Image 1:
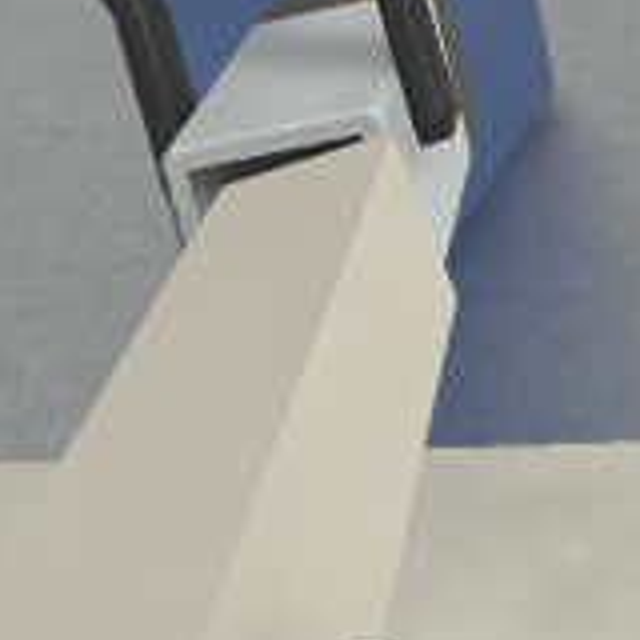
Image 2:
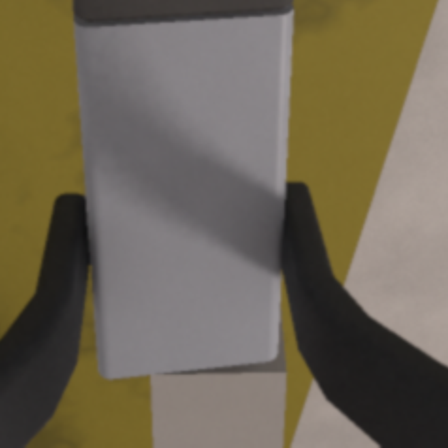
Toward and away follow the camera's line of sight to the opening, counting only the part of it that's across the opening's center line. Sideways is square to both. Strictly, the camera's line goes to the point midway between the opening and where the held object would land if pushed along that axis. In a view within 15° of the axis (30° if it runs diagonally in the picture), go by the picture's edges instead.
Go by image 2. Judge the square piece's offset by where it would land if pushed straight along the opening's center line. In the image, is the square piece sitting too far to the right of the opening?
Yes
